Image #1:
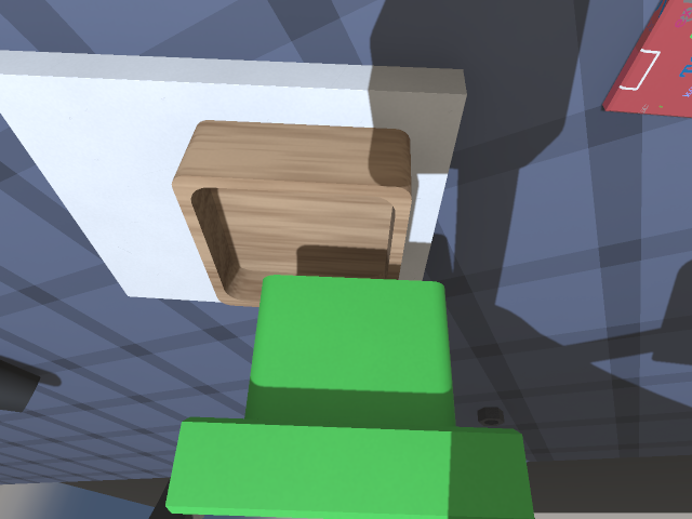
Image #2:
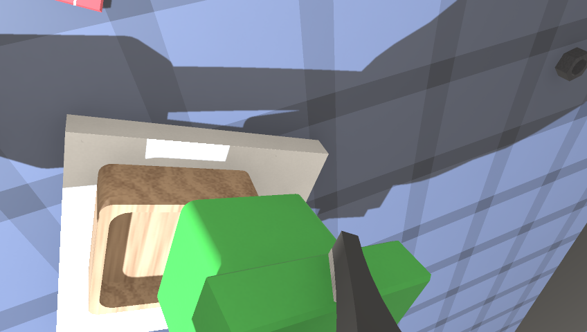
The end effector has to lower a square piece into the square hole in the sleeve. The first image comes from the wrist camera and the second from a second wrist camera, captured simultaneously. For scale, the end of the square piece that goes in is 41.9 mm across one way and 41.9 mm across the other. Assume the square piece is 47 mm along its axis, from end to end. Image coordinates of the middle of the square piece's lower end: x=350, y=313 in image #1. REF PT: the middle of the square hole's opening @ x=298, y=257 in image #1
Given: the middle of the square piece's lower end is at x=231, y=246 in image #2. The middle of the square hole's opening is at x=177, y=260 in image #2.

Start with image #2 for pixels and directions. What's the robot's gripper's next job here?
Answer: Tilt the square piece's tail end 9° left, pivoting on its leading end. Turn it 2° counterclockwise, as seen from its tail end. Shift the square piece 18.0 mm left and 7.5 mm to the far side. Then guide it straight in.
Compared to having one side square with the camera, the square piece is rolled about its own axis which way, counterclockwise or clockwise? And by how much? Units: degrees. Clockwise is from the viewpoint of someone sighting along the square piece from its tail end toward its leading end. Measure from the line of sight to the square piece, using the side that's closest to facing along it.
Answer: 35° clockwise
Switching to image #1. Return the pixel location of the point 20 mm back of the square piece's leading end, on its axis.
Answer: x=348, y=390
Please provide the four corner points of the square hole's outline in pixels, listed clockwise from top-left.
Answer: x=185, y=186, x=397, y=197, x=382, y=309, x=228, y=299
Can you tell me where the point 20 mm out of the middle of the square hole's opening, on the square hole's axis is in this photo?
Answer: x=286, y=328
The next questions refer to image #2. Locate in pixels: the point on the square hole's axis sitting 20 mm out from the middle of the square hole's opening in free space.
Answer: x=187, y=312
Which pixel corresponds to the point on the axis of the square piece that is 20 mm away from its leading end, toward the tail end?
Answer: x=258, y=294
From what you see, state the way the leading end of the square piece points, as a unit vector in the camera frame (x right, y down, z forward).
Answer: [-0.50, -0.57, 0.65]
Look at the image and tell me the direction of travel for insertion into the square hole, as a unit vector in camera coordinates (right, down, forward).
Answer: [-0.36, -0.60, 0.71]
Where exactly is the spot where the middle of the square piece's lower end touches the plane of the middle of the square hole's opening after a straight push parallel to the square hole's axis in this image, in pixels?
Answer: x=226, y=231
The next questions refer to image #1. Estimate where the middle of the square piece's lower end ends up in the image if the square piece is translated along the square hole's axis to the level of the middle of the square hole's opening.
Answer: x=352, y=291
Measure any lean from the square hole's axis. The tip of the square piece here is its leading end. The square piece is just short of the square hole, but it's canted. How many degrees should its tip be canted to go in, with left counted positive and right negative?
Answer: -3°
